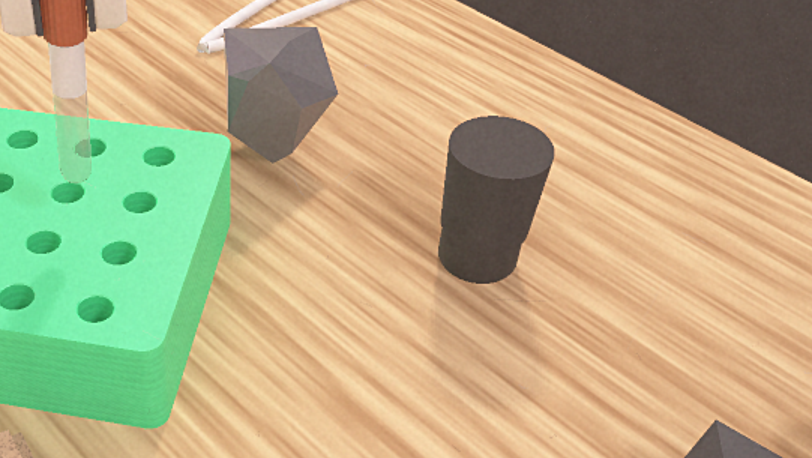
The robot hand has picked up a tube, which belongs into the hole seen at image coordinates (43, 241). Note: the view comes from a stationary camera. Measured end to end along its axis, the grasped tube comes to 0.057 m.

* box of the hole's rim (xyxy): [25, 229, 60, 253]

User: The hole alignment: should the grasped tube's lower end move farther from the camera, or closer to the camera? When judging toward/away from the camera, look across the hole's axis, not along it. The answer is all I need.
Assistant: closer

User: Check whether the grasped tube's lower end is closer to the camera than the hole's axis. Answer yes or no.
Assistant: no
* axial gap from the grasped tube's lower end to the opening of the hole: 16.5 mm
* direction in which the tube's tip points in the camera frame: [-0.03, 0.71, 0.70]
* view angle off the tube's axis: 51°
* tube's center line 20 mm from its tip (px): (71, 116)
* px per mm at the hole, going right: 3.8
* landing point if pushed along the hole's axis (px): (83, 227)
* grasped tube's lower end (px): (76, 179)
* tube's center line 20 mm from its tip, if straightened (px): (67, 115)

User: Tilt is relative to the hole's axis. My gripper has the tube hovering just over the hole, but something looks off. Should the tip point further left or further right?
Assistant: Further right.

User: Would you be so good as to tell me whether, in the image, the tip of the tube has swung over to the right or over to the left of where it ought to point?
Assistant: It has swung 3° over to the left.
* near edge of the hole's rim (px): (44, 252)
